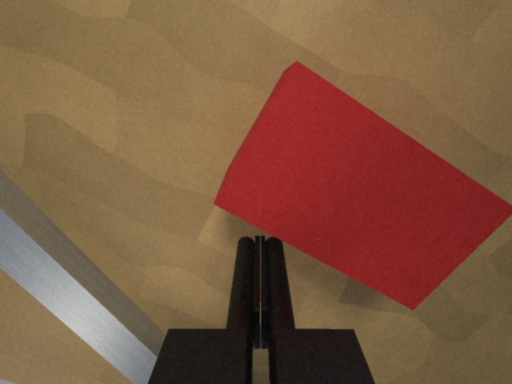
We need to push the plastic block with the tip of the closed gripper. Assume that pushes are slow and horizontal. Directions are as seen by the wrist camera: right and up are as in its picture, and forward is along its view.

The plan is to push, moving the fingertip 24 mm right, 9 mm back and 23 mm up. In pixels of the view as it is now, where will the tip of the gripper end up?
[327, 193]

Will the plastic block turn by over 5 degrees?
No
